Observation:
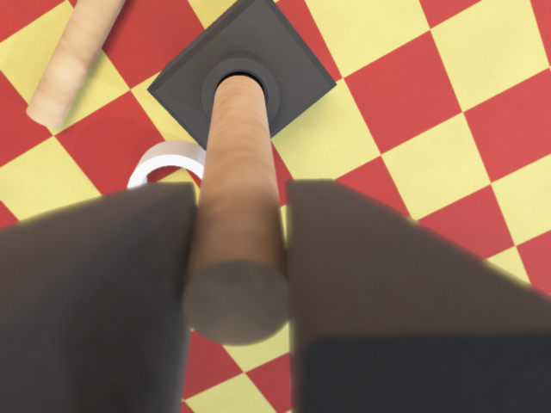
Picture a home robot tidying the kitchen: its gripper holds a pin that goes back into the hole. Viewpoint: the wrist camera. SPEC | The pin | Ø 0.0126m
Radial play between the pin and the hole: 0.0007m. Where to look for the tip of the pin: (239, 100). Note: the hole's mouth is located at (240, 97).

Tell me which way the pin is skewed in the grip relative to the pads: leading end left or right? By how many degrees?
Left, 4°
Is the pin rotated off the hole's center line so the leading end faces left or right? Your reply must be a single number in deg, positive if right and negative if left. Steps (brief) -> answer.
Leading end at (239, 100)
50 mm back along its center line: (239, 187)
If it were straight, that would be at (234, 175)
The difference has a component of 3.8 px right
At about 6.07 px/mm, that's 3.8 / 6.07 = 0.6 mm
Its rear end leans asin(0.6 / 50) = 1° that way, so its leading end points left
Final answer: -1
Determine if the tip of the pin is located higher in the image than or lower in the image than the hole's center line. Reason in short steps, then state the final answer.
Leading end at (239, 100), hole at (240, 97)
Gap along the axis ≈ 8.9 mm
Pushed straight in, it lands at (240, 92)
Its miss has a component of 5.5 px up in the image
Scale that way ≈ 3.66 px/mm
Offset = 5.5 / 3.66 = 1.5 mm
Final answer: Higher
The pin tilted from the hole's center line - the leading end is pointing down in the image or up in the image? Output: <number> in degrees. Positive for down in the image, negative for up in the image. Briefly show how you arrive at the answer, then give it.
Leading end at (239, 100)
50 mm back along its center line: (239, 187)
If it were straight, that would be at (234, 175)
The difference has a component of 12.4 px down in the image
At about 5.56 px/mm, that's 12.4 / 5.56 = 2.2 mm
Its rear end leans asin(2.2 / 50) = 3° that way, so its leading end points up in the image
Final answer: -3
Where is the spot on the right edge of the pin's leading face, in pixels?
(264, 99)
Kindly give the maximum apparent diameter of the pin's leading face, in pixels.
50 px
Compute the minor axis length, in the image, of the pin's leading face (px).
48 px
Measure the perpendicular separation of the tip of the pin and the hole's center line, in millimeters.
1.5 mm
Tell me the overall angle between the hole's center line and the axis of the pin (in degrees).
3°
